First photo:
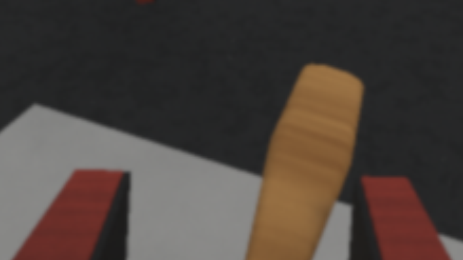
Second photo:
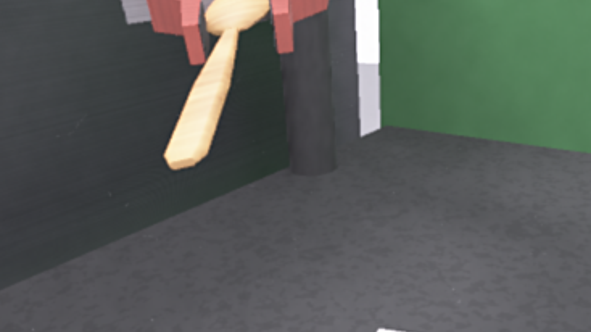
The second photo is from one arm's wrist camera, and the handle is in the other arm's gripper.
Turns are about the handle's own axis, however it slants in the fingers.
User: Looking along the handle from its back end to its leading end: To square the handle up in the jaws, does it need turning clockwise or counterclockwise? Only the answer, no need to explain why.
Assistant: Counterclockwise
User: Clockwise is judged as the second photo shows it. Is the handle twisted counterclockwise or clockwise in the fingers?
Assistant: Counterclockwise
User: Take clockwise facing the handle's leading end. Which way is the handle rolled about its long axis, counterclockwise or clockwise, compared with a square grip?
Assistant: Counterclockwise
